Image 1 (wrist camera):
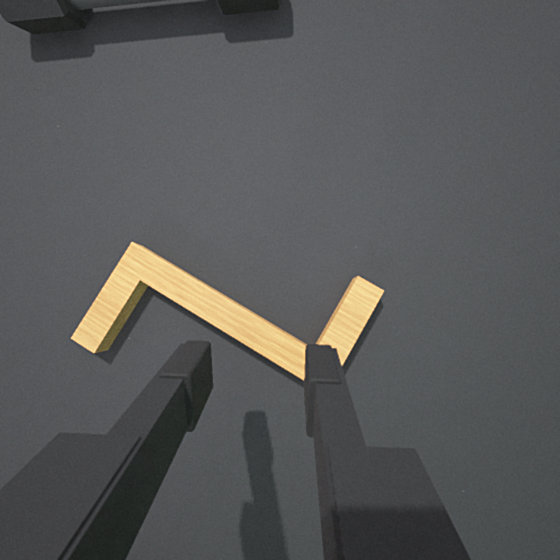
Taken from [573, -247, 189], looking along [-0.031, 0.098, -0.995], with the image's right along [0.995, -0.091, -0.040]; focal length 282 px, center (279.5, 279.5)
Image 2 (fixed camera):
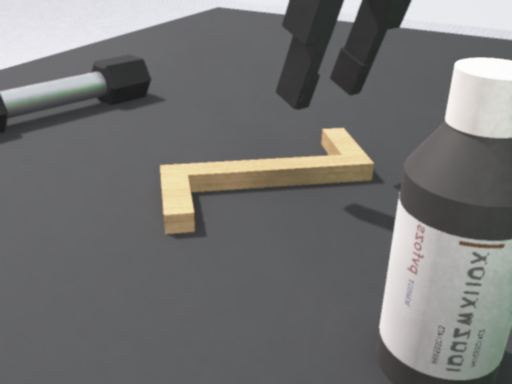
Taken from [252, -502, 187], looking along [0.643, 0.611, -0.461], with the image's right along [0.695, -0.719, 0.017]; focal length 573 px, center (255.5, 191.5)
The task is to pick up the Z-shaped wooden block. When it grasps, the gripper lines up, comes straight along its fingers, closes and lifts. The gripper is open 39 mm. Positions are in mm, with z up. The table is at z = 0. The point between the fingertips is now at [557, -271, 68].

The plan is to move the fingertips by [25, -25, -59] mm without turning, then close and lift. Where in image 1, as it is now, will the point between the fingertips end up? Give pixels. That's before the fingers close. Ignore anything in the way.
[312, 384]

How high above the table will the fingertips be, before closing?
9 mm

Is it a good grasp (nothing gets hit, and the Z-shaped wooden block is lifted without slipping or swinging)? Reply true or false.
false

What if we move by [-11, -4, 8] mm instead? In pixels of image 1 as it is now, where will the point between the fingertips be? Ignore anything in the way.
[230, 384]

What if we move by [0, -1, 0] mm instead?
[258, 369]

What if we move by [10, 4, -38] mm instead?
[282, 344]

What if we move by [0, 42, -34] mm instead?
[259, 277]

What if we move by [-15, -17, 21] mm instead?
[212, 433]

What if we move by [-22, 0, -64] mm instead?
[236, 348]

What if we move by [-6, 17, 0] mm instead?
[240, 326]
